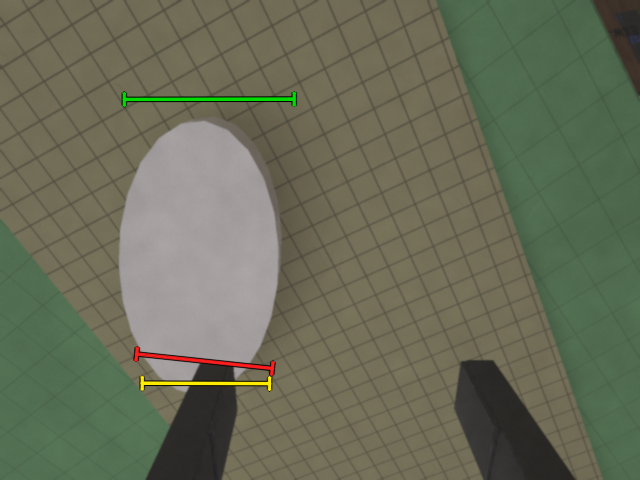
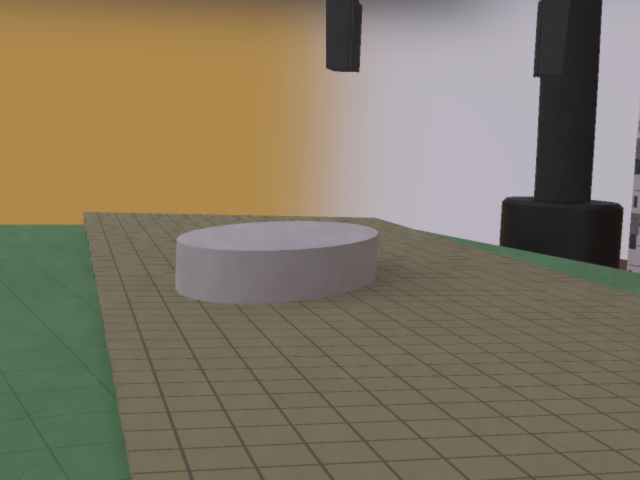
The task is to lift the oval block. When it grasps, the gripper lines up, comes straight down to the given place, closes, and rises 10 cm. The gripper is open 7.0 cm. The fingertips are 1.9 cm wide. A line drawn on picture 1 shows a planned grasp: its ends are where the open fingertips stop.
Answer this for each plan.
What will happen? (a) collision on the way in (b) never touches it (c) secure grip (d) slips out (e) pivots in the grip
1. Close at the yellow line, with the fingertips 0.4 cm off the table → d
